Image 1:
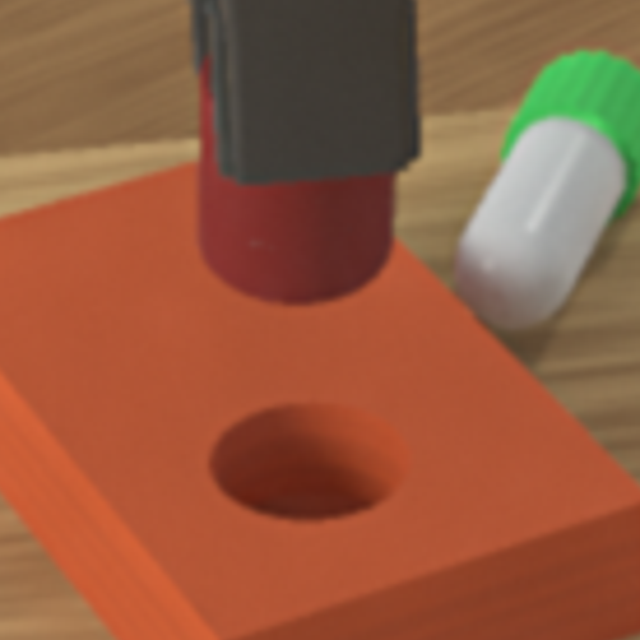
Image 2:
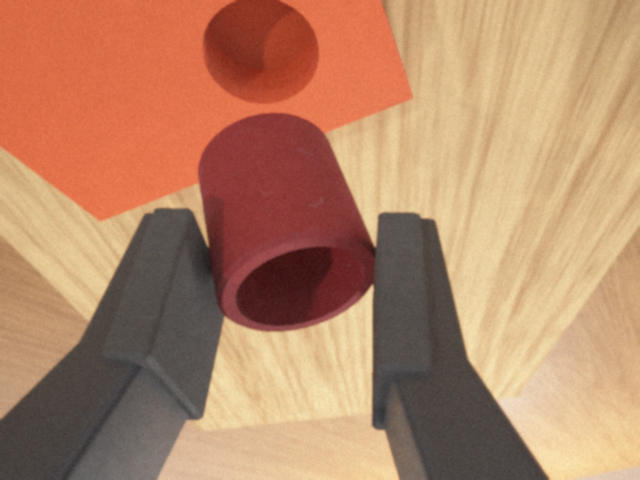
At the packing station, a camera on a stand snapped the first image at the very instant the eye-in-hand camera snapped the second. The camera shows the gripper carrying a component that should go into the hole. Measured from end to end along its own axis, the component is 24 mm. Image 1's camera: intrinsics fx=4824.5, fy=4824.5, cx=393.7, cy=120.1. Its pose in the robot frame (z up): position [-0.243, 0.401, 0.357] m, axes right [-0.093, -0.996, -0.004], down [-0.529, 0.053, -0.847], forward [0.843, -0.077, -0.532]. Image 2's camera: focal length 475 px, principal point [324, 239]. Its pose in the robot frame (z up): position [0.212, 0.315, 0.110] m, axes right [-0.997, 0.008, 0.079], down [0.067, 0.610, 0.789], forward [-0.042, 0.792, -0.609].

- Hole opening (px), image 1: [309, 460]
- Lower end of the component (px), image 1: [295, 236]
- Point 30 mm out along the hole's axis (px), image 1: [306, 249]
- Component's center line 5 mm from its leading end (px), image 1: [296, 204]
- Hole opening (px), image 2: [261, 55]
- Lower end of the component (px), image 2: [267, 170]
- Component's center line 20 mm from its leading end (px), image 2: [294, 264]
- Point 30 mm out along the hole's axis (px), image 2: [261, 154]
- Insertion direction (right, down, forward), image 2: [-0.08, -0.79, 0.61]
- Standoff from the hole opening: 32.5 mm
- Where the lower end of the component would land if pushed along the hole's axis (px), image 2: [266, 60]
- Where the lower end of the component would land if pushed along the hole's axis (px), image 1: [299, 466]
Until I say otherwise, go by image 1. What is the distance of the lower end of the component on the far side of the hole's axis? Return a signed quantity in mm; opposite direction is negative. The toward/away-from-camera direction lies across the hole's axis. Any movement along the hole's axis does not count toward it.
-1.0
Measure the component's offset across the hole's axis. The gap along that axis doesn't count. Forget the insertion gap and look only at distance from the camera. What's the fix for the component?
Move it away from the camera.
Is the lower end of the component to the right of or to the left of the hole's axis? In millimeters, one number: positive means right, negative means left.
-1.2
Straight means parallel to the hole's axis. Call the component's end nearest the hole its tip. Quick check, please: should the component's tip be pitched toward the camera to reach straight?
Yes
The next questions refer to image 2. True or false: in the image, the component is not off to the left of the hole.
True
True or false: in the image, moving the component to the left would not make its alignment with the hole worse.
True
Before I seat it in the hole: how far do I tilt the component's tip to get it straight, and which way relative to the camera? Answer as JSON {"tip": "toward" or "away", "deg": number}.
{"tip": "toward", "deg": 3}
